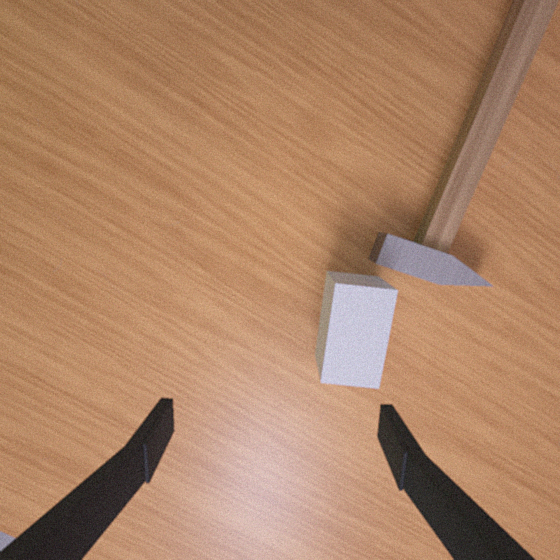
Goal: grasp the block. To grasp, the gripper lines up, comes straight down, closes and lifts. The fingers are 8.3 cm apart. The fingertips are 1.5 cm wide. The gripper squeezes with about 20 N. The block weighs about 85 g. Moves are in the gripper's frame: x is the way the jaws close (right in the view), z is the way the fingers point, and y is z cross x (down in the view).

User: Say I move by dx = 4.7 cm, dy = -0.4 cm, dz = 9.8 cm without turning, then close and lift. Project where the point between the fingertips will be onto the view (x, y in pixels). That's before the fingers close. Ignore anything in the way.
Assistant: [346, 325]

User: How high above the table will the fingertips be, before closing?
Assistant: 1.1 cm

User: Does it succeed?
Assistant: Yes.

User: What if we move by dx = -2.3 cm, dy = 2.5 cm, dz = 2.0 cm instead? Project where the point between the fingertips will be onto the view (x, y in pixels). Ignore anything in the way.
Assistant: [228, 436]

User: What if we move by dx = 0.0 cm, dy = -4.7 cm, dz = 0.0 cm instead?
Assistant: [279, 305]
